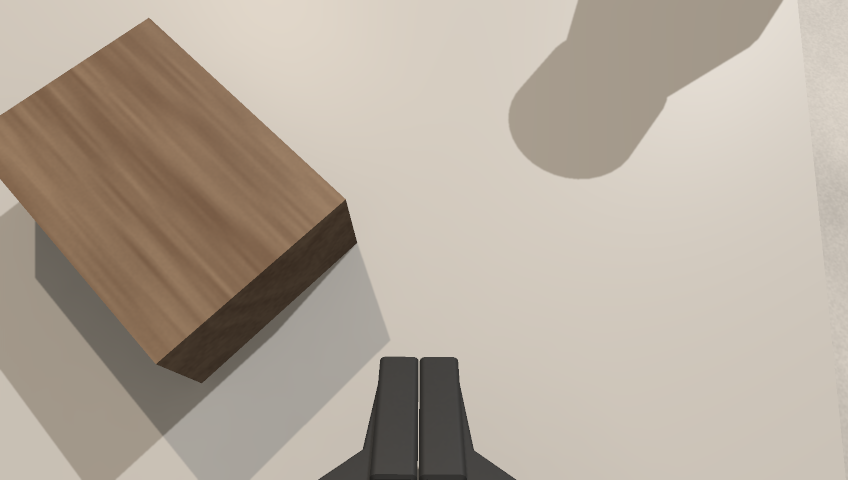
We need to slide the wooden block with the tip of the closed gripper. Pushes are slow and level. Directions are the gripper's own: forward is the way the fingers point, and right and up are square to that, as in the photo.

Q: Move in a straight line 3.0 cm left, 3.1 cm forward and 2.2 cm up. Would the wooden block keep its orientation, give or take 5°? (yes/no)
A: no

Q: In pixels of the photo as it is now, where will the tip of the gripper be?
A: (280, 212)

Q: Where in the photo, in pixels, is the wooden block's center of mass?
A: (174, 193)
